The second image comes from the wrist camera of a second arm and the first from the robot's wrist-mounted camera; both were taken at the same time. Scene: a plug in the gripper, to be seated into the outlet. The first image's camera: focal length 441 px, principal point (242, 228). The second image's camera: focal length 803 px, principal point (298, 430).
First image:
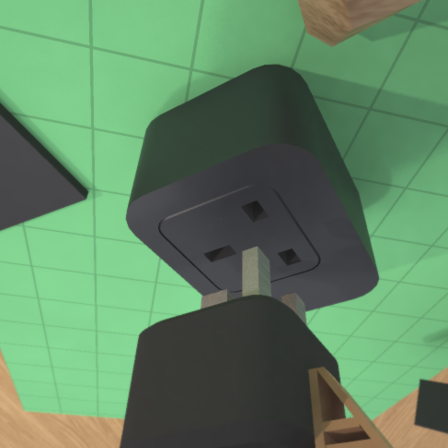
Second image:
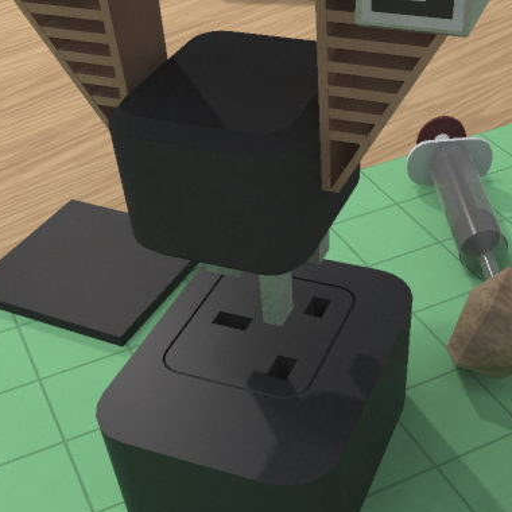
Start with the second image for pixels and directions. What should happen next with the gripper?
It's lined up and straight, so slide it straight in.
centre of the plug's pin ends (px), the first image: (242, 287)
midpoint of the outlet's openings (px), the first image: (243, 246)
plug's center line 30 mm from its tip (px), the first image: (242, 404)
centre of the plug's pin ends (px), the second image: (257, 277)
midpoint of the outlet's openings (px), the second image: (261, 327)
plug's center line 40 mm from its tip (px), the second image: (239, 96)
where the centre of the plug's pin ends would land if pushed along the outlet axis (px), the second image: (262, 327)
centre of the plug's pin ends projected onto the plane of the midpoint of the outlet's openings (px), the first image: (242, 245)
